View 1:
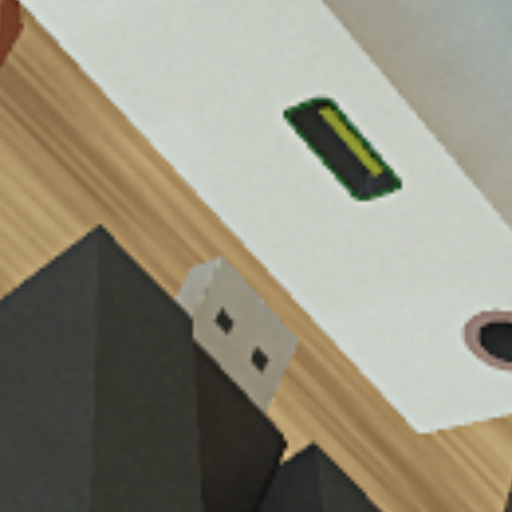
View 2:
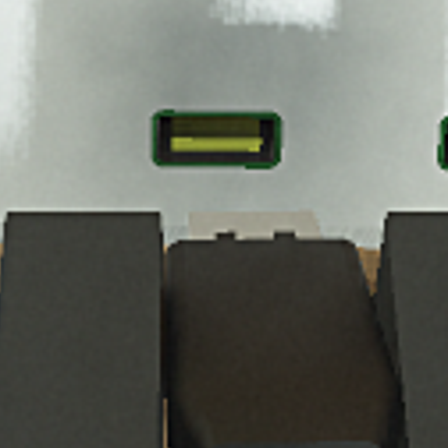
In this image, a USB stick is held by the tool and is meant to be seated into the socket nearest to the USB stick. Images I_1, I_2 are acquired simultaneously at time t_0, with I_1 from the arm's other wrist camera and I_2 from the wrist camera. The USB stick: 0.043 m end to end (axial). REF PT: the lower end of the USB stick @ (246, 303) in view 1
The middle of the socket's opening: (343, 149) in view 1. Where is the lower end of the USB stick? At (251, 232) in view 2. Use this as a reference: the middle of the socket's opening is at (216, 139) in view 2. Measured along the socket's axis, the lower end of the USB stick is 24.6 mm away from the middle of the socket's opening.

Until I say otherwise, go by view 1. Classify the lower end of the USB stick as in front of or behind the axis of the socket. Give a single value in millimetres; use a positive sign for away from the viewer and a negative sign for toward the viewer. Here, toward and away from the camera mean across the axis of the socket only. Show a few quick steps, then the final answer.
View 1: tip at (246, 303), socket at (343, 149)
View 2: tip at (251, 232), socket at (216, 139)
Let g be the gap along the axis, d the offset away from view 1's camera, and s the offset to the right in view 1
s ≈ -2.6 mm
In view 1 it looks 16.9 mm out along the axis: 0.73 g + 0.68 d + 0.01 s = 16.9
In view 2 it looks 8.8 mm out along the axis: 0.36 g - 0.79 d + 0.49 s = 8.8
Solving: g = 24.6 mm, d = -1.5 mm
Answer: -1.5
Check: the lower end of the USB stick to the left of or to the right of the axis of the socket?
Left
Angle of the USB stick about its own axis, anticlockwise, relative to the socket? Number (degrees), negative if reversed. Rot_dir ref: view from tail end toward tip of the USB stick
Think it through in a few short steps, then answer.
Across its tip, its midline runs from (207, 260) to (284, 345)
Matched to the socket, that would run from (207, 260) to (283, 345)
So it's rolled about 1° anticlockwise
Answer: 1
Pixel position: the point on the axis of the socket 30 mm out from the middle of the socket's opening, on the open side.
(248, 364)
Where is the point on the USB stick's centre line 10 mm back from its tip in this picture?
(208, 379)
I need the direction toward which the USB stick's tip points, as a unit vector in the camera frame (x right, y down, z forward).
[0.38, -0.70, 0.60]
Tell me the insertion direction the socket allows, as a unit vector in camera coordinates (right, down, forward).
[0.36, -0.73, 0.58]
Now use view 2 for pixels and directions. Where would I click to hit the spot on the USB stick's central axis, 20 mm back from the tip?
(267, 333)
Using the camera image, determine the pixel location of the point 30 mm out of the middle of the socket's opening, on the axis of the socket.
(220, 258)
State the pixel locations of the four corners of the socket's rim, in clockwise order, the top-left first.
(156, 115), (276, 117), (274, 162), (156, 161)
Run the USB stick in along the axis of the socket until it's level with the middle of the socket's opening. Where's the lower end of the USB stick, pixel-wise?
(243, 137)
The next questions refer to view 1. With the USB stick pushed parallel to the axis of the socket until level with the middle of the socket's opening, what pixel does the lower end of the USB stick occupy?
(324, 130)
